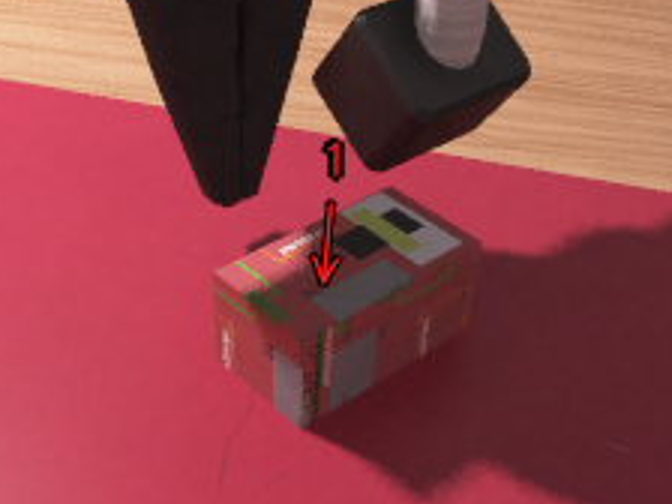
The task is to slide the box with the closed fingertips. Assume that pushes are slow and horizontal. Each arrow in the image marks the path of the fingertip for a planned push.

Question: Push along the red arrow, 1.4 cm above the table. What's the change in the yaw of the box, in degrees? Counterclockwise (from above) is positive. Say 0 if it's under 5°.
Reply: 0
